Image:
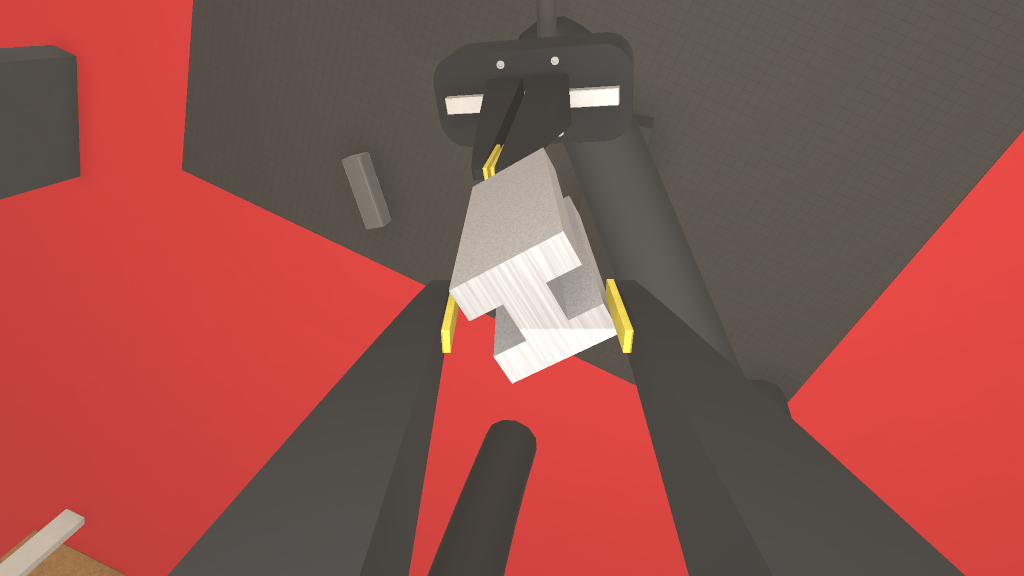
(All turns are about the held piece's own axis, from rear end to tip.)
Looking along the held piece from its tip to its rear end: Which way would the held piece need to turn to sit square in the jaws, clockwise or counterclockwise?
counterclockwise
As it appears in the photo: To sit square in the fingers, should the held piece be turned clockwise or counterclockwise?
clockwise
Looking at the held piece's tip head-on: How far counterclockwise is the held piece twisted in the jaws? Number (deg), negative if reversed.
-29.5
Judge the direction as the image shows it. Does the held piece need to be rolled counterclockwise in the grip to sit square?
no
